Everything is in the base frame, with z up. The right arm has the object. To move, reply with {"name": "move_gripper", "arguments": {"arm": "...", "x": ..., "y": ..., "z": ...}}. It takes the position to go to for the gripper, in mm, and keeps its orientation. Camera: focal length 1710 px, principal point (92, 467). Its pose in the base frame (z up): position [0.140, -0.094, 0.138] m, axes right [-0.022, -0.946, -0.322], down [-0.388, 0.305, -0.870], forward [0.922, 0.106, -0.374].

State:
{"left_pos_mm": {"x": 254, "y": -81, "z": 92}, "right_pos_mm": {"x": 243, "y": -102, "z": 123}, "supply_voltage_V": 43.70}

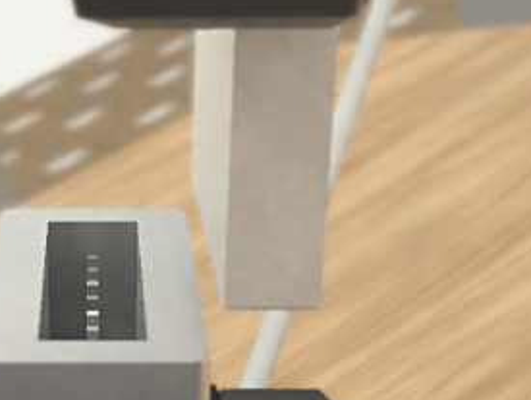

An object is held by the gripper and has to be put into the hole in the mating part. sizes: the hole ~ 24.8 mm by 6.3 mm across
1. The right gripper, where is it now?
{"x": 243, "y": -102, "z": 123}
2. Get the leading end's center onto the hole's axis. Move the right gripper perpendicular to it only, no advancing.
{"name": "move_gripper", "arguments": {"arm": "right", "x": 243, "y": -93, "z": 126}}
